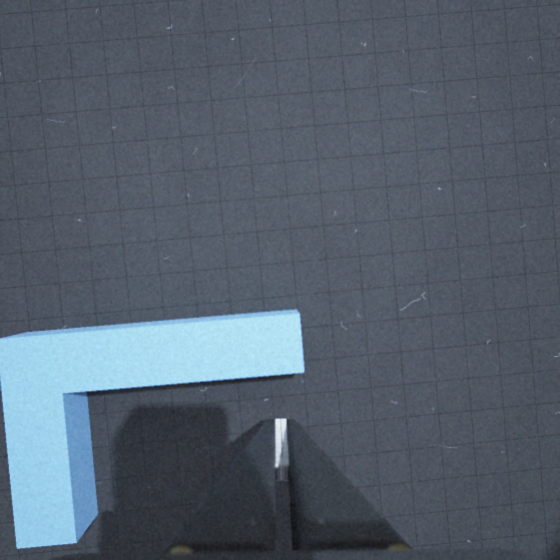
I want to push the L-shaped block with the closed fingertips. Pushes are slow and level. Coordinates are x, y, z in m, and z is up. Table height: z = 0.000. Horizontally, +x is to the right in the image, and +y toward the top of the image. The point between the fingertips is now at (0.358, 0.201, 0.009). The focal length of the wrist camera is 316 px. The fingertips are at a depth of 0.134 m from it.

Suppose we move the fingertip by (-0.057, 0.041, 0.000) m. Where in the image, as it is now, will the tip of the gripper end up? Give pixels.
(145, 328)

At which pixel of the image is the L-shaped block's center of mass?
(123, 387)

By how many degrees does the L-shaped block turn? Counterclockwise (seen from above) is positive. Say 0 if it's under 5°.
26
